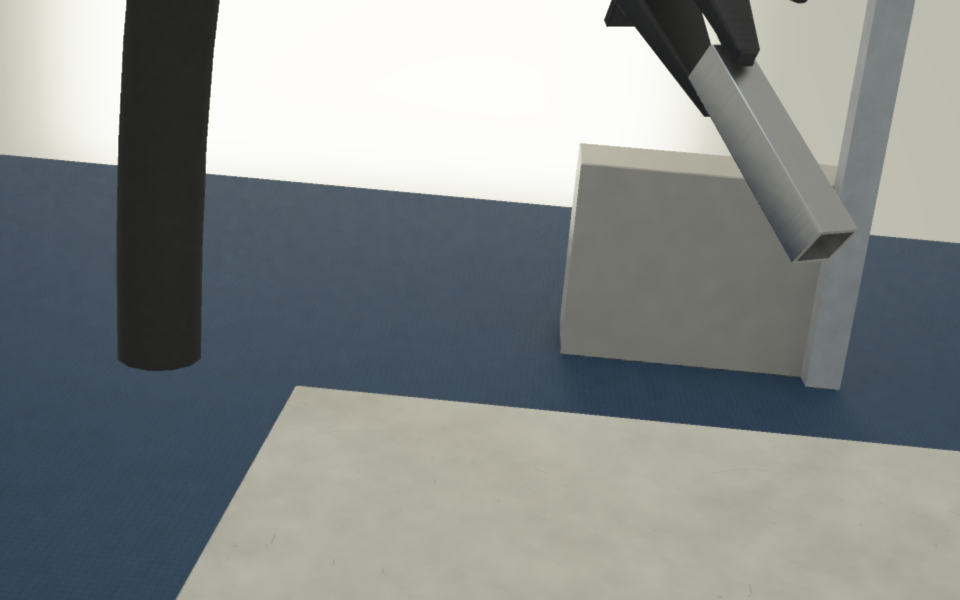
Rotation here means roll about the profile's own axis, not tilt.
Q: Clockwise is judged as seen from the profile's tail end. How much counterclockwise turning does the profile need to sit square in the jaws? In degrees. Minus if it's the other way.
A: -9
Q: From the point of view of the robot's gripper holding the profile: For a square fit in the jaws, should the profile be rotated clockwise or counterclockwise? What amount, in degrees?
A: 9 degrees clockwise
